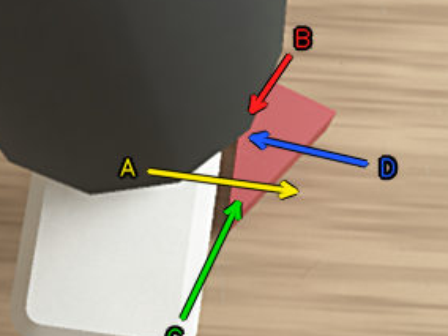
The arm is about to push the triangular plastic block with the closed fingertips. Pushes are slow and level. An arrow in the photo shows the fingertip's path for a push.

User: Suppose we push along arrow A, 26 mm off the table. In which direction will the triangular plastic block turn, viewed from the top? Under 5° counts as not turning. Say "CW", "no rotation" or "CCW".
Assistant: CCW
